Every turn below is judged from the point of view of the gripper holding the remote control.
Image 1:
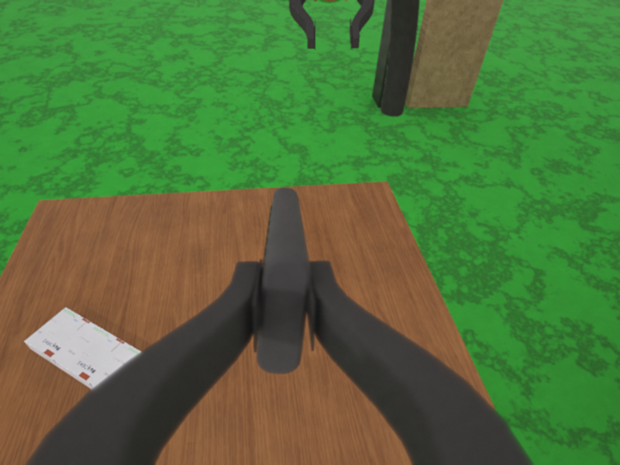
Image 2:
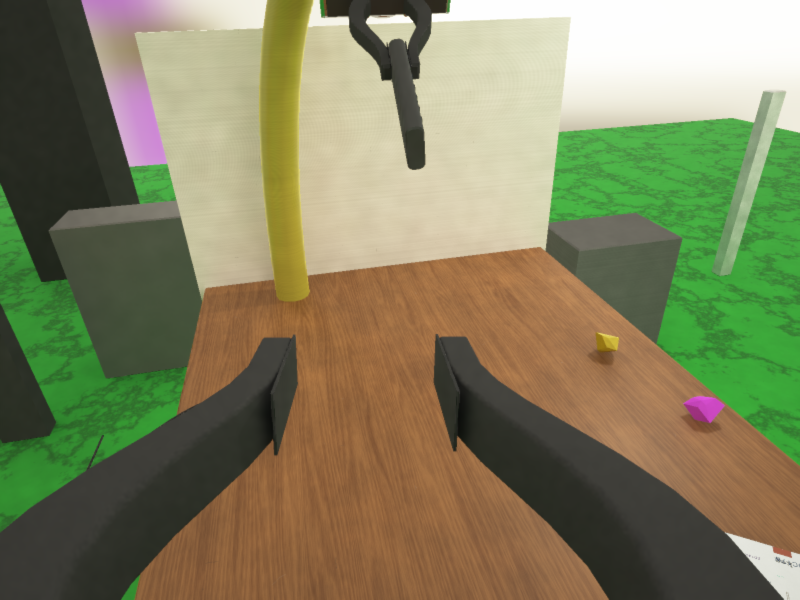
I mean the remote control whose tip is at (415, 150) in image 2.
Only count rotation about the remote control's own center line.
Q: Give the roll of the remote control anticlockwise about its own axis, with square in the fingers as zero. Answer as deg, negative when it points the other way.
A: -5
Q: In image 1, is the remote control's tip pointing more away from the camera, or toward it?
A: Away
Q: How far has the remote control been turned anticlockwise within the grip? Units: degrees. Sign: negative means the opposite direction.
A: -5
